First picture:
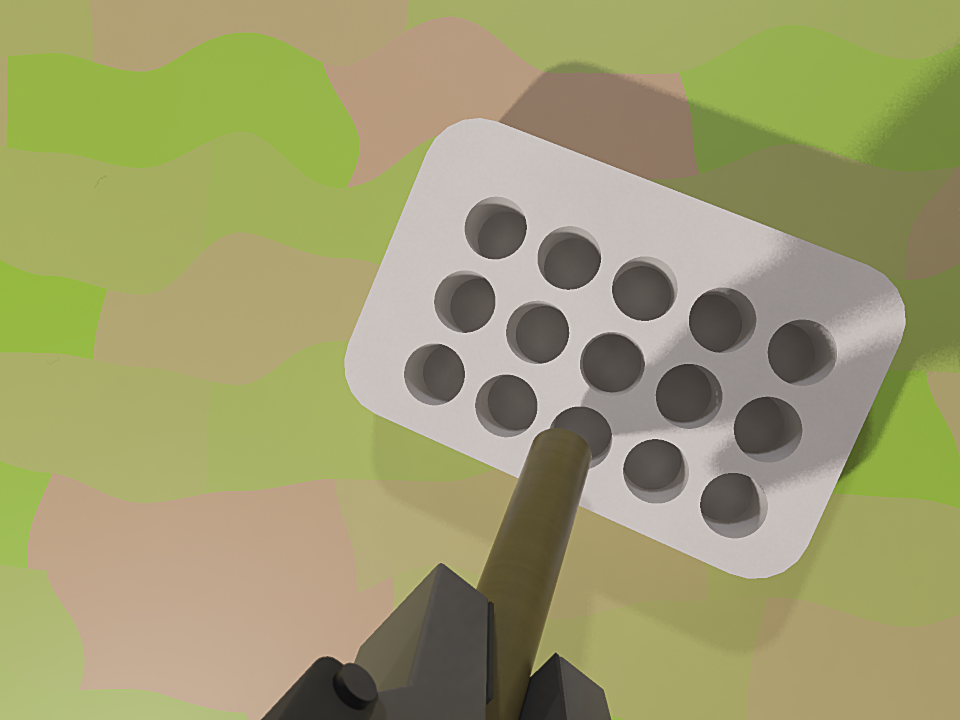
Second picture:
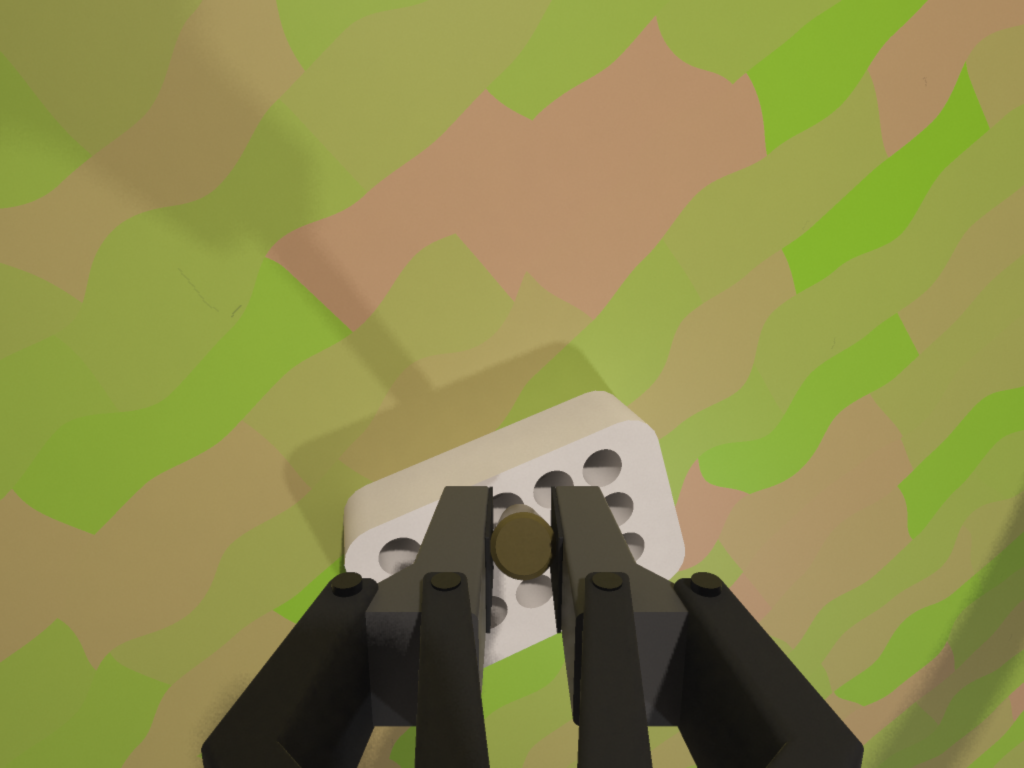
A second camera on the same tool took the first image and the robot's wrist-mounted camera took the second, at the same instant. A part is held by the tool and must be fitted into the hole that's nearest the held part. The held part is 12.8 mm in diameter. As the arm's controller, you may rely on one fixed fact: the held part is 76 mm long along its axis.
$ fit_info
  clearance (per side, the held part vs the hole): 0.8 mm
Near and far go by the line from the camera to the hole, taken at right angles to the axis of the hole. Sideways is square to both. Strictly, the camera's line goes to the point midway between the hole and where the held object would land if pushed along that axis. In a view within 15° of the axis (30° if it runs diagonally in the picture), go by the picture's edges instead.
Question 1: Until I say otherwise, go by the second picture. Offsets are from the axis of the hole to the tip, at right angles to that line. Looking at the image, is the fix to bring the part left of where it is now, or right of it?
The fix is to bring it left.
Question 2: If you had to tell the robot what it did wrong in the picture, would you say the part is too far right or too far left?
I'd say it's too far right.
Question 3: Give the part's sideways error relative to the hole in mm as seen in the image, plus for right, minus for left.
+3 mm
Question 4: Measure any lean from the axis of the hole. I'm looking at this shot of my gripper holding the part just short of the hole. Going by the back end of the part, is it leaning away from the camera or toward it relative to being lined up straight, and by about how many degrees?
Toward the camera, 33.1°
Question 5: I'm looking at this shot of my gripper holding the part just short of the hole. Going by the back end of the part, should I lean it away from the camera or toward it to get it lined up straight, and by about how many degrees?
Away from the camera, 33.1°
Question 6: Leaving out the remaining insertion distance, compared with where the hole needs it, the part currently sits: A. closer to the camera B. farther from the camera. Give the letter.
A
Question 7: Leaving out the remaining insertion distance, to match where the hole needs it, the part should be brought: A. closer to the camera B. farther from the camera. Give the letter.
B
